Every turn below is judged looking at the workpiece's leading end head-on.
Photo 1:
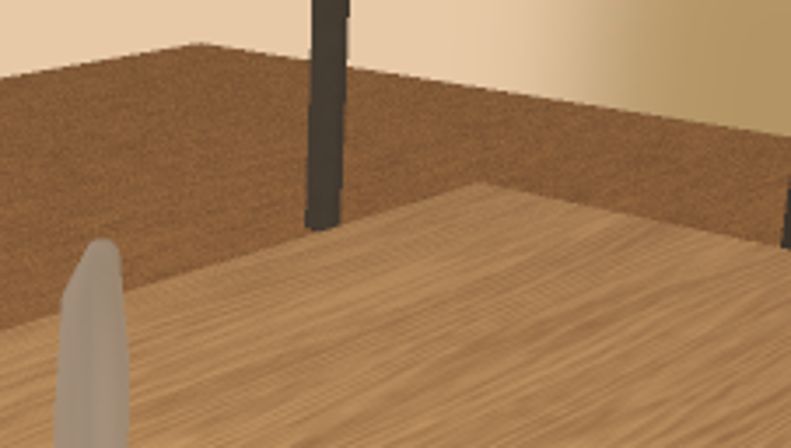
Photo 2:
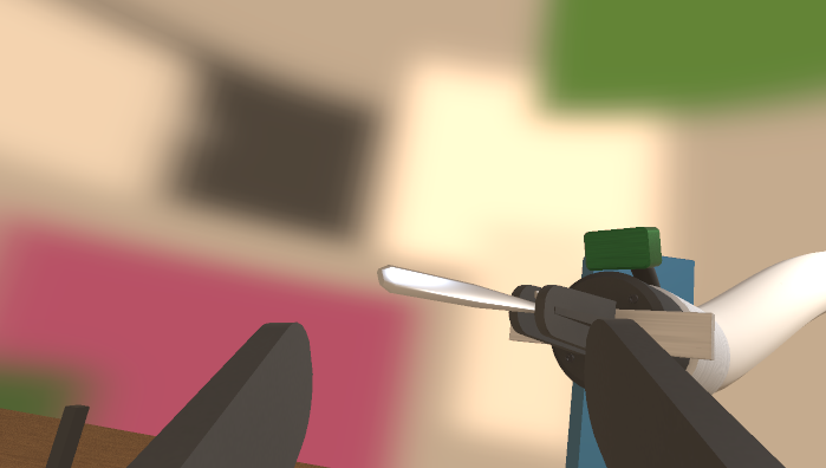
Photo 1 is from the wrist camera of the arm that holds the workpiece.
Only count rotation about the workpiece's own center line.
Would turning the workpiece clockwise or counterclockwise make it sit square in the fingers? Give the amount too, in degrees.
Clockwise, 28°
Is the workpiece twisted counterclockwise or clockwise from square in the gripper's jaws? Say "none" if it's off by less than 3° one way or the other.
Counterclockwise
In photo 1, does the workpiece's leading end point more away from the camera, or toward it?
Away
